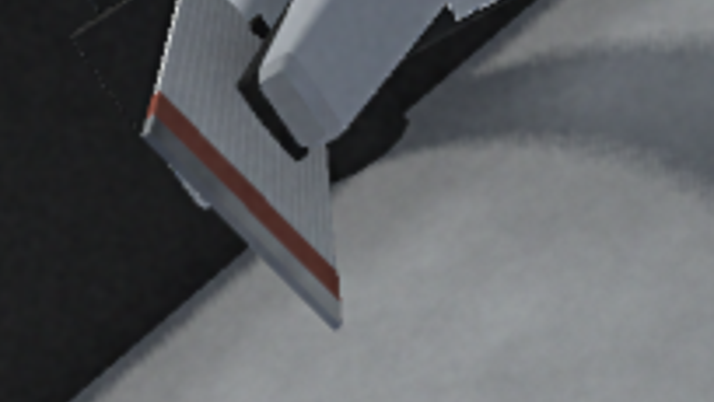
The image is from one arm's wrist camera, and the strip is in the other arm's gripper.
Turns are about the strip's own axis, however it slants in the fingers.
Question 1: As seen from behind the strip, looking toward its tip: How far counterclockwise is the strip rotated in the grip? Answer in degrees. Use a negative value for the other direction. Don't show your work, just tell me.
-6.6
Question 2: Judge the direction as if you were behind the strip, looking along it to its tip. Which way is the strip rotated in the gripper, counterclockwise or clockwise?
clockwise
